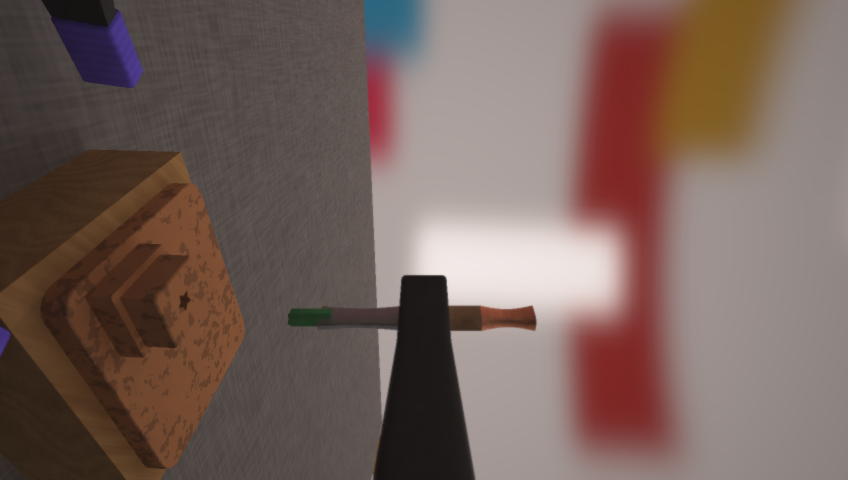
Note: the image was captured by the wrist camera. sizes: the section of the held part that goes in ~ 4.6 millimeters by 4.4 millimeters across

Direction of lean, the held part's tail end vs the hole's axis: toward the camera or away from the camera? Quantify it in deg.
2.6° away

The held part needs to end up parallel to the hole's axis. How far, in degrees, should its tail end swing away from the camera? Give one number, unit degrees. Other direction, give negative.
-2.6

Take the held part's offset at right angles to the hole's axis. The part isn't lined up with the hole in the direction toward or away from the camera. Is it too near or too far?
Too near
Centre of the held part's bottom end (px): [289, 318]
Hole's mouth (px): [184, 301]
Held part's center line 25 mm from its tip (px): [388, 318]
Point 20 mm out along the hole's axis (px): [257, 304]
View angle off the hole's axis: 58.8°
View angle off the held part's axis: 73.1°
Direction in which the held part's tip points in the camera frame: [-1.00, 0.00, 0.00]
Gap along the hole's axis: 30 mm
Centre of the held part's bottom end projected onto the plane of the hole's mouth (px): [176, 312]
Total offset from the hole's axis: 4 mm
